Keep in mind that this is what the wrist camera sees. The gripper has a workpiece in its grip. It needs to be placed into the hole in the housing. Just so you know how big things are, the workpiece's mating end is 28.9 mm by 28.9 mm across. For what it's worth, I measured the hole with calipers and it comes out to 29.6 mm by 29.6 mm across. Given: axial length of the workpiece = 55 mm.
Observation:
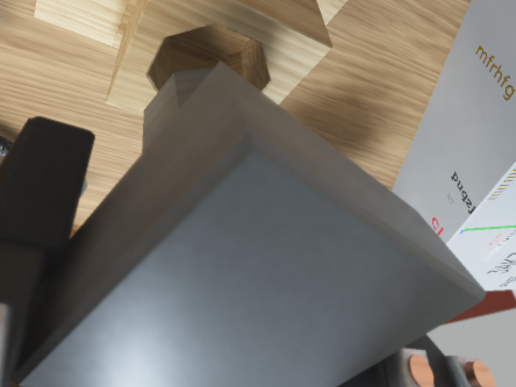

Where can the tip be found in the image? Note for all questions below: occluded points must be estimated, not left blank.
(205, 120)

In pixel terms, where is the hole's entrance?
(209, 78)

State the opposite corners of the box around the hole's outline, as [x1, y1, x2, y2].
[150, 27, 269, 118]

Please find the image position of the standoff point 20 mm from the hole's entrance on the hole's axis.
(210, 138)

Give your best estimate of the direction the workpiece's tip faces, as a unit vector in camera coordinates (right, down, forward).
[-0.13, -0.54, 0.83]

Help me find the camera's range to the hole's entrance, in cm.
9.4 cm

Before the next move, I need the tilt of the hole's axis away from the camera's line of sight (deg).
42

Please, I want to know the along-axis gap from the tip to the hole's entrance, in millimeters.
10.1

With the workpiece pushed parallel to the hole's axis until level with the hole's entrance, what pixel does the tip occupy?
(205, 92)

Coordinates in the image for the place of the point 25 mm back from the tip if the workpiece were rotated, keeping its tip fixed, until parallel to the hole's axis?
(205, 210)

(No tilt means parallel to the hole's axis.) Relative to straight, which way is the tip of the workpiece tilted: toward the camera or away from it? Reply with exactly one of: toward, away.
away

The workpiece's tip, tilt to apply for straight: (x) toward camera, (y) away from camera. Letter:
x

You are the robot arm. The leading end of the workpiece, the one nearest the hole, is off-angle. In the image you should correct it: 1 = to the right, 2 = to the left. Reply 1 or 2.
1

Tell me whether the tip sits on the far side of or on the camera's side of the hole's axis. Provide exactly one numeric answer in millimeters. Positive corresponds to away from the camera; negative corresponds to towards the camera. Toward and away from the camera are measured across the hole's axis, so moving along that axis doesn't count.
5.2

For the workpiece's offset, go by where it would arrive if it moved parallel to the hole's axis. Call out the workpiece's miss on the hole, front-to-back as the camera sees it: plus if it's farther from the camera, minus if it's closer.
+5.2 mm
